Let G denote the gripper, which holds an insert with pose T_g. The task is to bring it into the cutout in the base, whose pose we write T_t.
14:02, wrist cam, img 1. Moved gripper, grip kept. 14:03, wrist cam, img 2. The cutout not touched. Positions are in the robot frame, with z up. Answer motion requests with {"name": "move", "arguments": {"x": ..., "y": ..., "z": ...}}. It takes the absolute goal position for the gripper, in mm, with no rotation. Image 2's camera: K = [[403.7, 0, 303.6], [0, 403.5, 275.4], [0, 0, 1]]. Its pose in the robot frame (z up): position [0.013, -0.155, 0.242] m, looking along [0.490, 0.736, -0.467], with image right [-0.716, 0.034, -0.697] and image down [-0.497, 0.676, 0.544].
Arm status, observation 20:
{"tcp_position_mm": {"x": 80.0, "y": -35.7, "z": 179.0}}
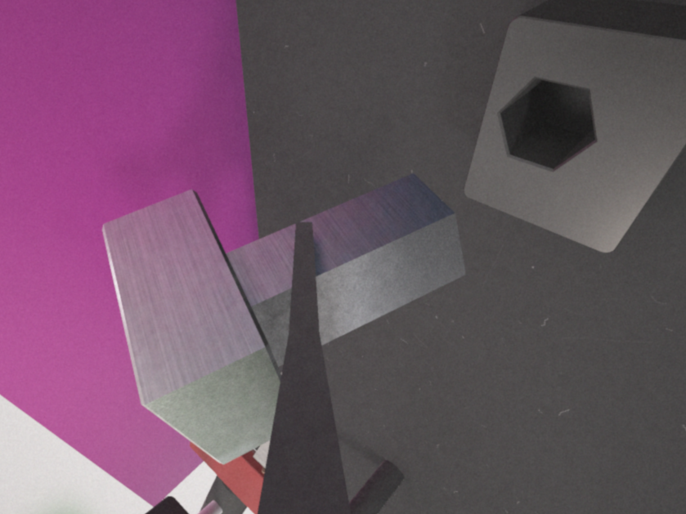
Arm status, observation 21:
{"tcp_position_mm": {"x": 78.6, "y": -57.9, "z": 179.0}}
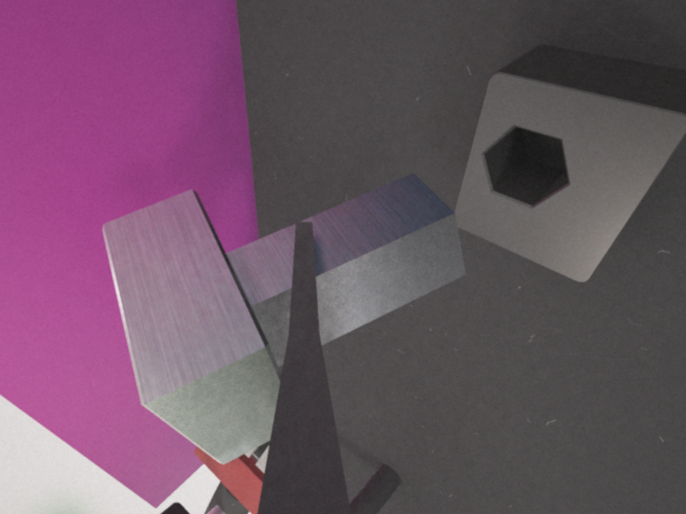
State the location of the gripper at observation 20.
{"x": 80.0, "y": -35.7, "z": 179.0}
